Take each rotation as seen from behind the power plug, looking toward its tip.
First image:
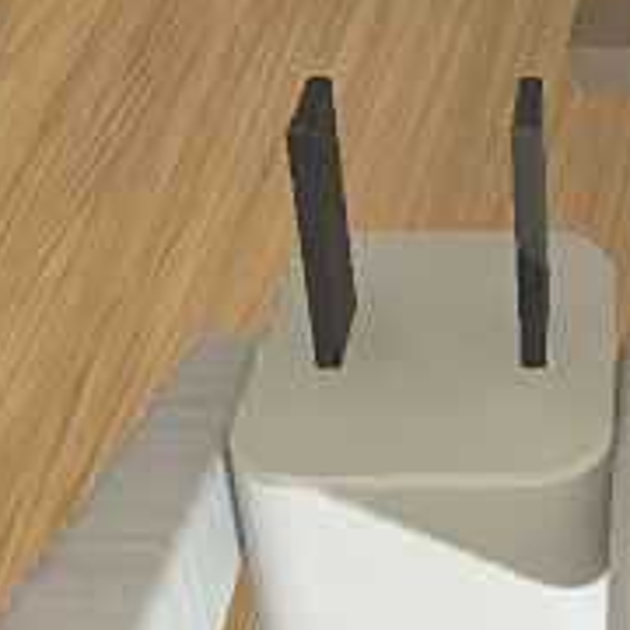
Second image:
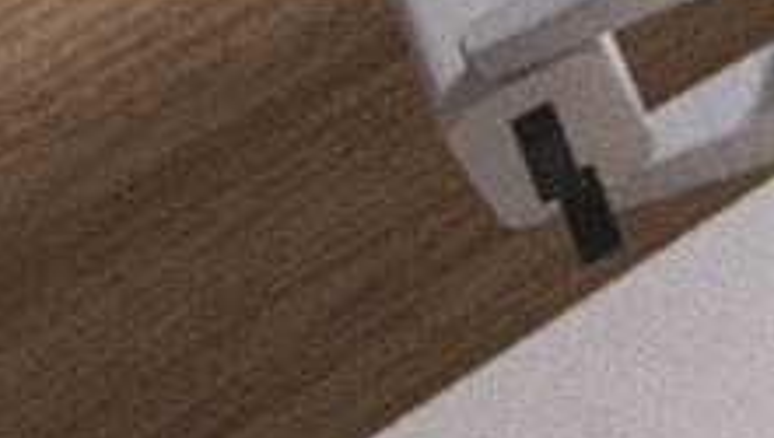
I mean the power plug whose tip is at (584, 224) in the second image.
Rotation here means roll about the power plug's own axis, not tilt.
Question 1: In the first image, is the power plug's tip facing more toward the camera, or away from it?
toward
